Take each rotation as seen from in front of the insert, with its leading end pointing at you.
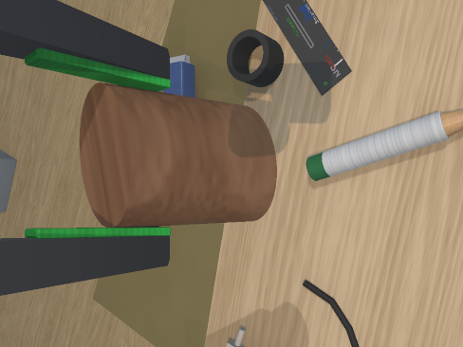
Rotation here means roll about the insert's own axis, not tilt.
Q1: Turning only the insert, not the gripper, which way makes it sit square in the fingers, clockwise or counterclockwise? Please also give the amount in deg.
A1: Counterclockwise, 17°

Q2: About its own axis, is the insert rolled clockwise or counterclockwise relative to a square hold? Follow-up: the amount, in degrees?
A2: Clockwise, 17°
